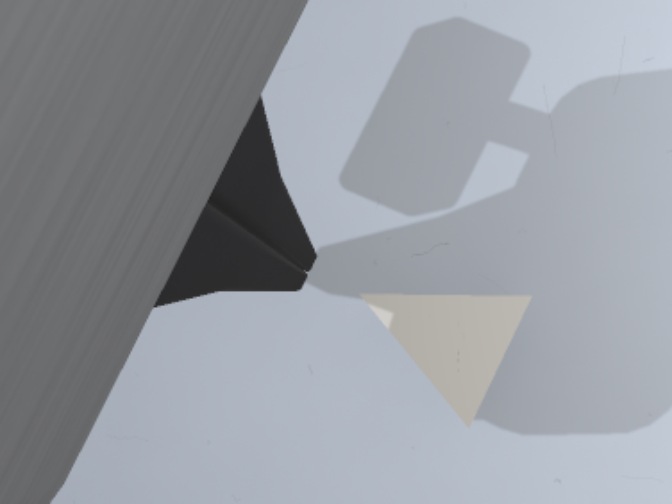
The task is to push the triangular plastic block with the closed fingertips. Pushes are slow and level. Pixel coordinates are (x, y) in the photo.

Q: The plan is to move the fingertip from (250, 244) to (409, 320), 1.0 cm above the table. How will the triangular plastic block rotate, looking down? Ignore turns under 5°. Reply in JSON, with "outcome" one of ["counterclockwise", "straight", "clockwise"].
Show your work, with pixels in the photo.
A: In the photo, it goes mostly right.
The center of mass is at (452, 341).
The push's line passes through the center of mass.
Pushing right, through the center of mass, slides it with almost no turn.
Answer: {"outcome": "straight"}
